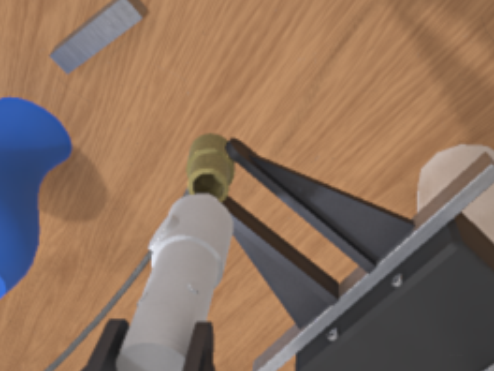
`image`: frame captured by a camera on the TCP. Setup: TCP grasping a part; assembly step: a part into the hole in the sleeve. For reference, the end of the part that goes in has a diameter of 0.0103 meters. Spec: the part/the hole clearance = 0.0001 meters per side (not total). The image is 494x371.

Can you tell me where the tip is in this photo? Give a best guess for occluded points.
[206, 207]

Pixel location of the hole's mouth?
[208, 188]

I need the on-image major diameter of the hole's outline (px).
32 px

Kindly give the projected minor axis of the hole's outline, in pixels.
28 px

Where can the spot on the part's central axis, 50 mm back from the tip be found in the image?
[175, 303]

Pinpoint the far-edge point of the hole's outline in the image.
[206, 202]

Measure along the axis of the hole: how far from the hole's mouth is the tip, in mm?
9.3 mm

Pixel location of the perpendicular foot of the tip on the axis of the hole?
[206, 202]

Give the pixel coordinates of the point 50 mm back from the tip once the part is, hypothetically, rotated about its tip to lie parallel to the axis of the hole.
[193, 306]

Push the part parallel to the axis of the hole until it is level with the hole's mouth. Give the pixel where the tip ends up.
[207, 193]

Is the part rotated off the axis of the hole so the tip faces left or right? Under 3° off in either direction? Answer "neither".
right

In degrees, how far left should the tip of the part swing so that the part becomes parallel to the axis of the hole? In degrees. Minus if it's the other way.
5

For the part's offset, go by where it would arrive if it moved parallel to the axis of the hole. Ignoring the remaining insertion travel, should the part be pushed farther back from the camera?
No.

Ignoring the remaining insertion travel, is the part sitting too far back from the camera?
Yes.

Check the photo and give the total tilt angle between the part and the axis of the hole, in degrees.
5°
